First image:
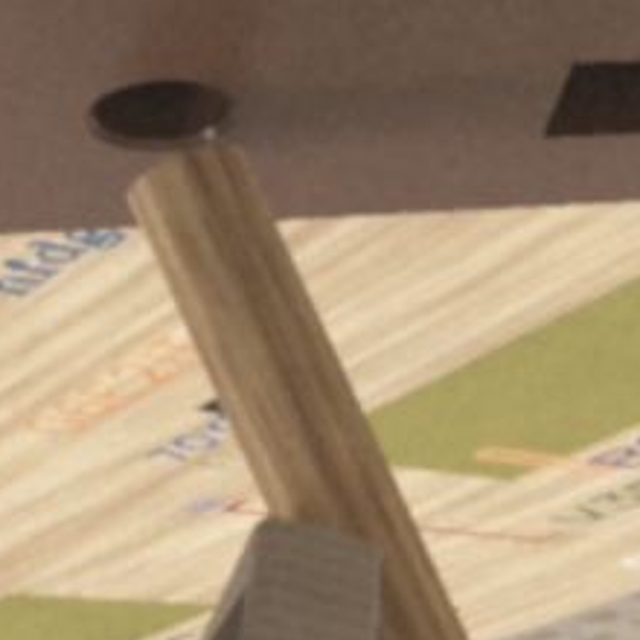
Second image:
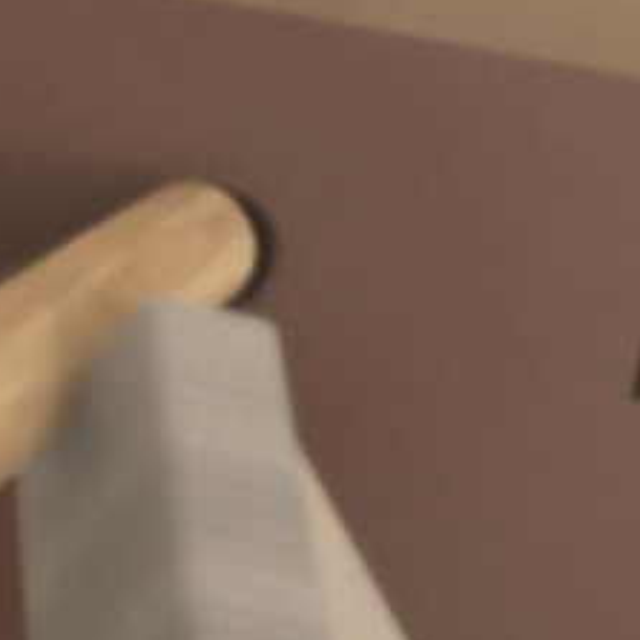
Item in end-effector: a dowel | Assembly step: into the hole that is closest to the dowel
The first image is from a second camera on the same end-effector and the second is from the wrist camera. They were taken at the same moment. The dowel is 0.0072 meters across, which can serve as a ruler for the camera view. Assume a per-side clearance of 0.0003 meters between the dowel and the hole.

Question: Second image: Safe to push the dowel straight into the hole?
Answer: Not yet. Swing the dowel's rear end 17 deg to the right and 8 deg away from the viewer, pivoting on its leading end. Shift the dowel 1 mm to the right and 2 mm away from the viewer. Then guide it straight in.
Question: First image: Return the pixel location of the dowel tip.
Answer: (185, 175)
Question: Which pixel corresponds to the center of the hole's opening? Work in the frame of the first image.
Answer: (162, 117)
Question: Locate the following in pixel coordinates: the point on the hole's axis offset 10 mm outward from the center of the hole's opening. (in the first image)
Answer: (175, 275)
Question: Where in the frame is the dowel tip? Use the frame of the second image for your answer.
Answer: (192, 244)
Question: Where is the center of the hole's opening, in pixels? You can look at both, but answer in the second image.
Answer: (205, 254)
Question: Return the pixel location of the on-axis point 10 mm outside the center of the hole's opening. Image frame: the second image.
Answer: (209, 318)
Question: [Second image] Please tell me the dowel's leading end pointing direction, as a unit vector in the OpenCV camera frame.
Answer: [0.40, -0.07, 0.92]
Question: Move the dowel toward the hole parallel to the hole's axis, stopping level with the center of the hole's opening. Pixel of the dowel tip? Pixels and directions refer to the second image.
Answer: (191, 226)
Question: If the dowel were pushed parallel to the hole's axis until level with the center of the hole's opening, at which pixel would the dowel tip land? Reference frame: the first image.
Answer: (181, 128)
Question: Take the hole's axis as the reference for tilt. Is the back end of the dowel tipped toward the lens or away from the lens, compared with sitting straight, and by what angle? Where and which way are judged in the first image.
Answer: Away from the lens, 5°
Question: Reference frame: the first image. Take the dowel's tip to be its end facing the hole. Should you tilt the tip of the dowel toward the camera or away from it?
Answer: away
